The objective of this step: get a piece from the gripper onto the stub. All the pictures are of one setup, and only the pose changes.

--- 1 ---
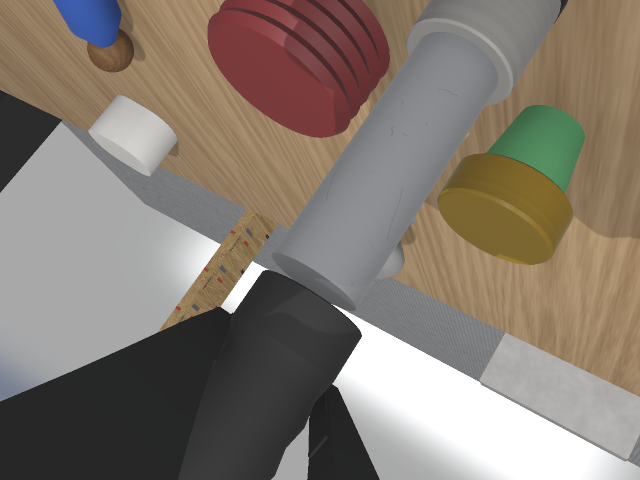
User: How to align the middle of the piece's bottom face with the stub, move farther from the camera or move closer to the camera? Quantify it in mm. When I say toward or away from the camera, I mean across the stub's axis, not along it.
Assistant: Closer, 6 mm
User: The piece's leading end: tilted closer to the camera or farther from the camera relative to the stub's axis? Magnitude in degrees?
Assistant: 0°
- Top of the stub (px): (313, 282)
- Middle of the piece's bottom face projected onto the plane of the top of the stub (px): (319, 292)

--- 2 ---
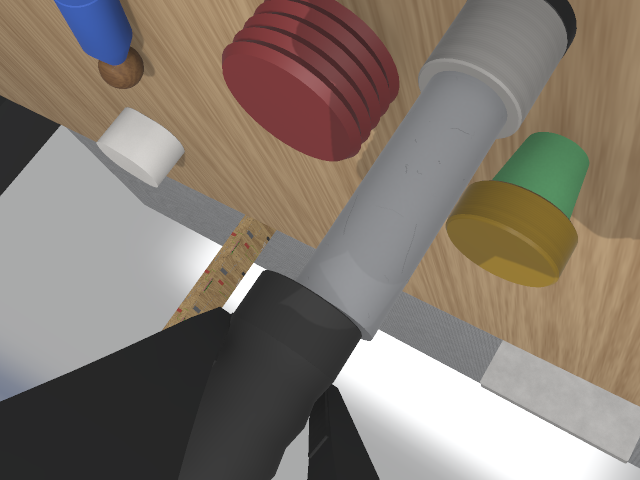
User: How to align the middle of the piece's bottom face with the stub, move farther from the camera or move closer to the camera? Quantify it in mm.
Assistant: Farther, 1 mm
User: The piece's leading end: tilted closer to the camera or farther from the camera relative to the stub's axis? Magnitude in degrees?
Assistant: 0°
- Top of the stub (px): (330, 313)
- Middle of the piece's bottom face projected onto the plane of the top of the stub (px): (313, 301)

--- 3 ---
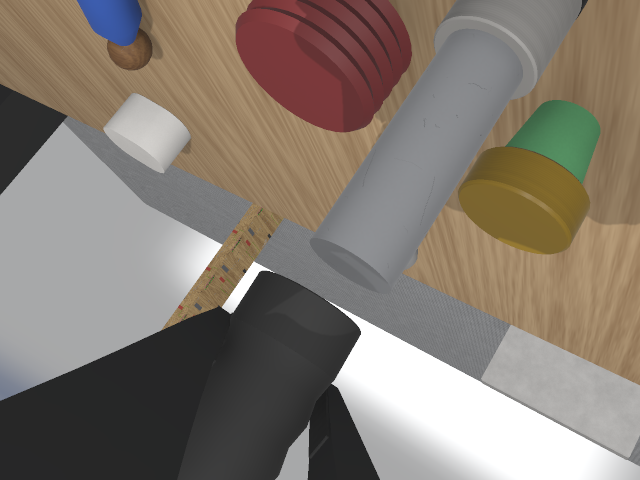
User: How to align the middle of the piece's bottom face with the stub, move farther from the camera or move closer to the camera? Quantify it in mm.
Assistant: Closer, 1 mm
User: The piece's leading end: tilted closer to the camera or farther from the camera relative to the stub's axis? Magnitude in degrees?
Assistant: 0°
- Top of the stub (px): (349, 266)
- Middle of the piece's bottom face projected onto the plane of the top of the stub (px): (338, 260)

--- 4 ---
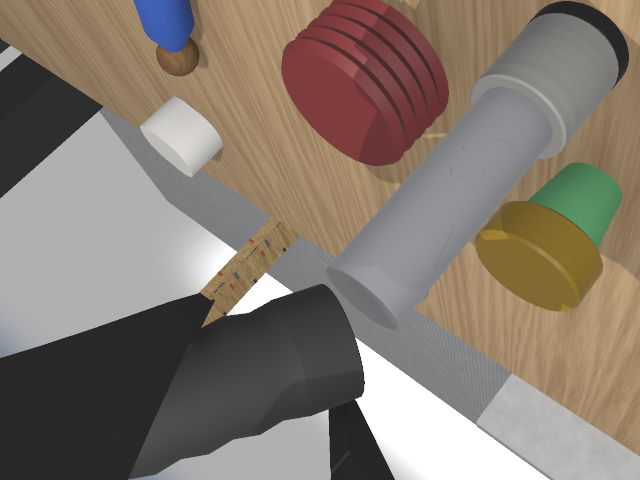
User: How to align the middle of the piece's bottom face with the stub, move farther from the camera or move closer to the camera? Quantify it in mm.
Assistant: Farther, 4 mm
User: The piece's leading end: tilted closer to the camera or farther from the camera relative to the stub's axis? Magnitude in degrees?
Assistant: Farther, 5°
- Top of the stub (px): (361, 298)
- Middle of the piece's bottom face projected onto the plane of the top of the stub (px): (372, 301)

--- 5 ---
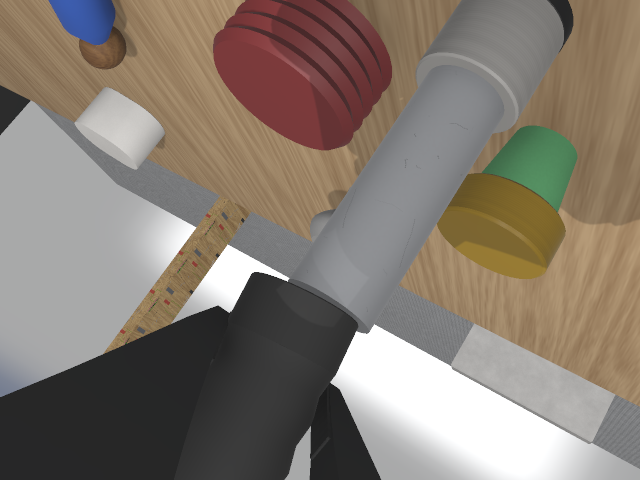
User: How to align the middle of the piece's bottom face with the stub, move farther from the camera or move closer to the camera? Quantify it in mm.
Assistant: Farther, 1 mm
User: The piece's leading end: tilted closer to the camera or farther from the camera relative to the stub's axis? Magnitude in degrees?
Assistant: Closer, 2°
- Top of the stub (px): (328, 306)
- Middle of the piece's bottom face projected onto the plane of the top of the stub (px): (309, 293)

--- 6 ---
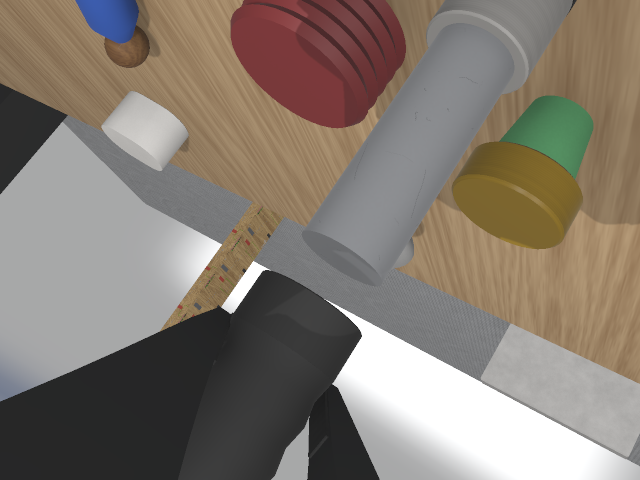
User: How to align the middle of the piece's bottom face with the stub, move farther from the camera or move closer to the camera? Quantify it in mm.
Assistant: 0 mm
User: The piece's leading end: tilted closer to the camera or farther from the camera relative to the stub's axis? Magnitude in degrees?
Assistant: 0°
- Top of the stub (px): (341, 259)
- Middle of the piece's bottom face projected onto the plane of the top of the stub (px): (341, 259)

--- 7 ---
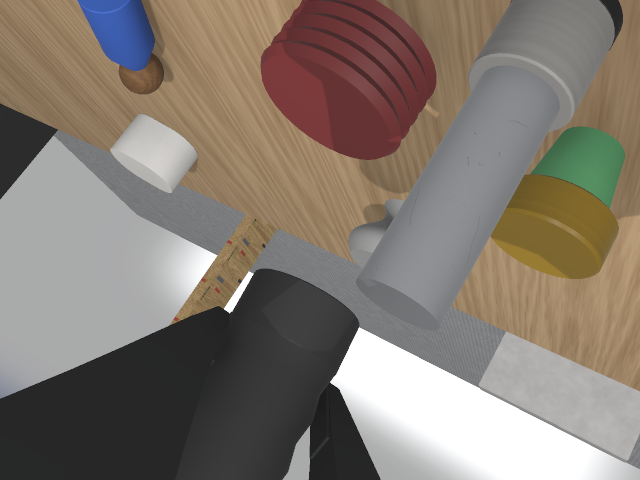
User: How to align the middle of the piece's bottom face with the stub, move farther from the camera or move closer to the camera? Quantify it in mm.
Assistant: Farther, 1 mm
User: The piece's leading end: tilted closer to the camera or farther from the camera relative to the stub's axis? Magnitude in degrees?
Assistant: Farther, 3°
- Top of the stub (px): (396, 304)
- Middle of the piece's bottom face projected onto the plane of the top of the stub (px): (330, 262)

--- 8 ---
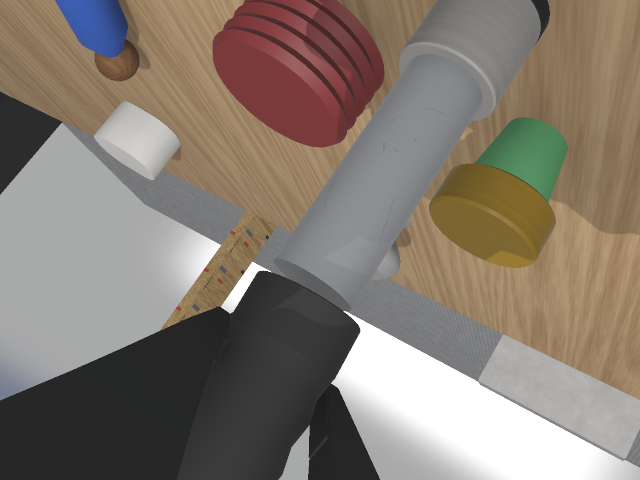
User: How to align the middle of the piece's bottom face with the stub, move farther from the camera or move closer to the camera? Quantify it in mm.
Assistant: Farther, 6 mm
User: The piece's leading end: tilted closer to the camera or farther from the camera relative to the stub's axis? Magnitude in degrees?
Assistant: 0°
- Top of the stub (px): (311, 285)
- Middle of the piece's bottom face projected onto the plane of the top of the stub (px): (320, 284)
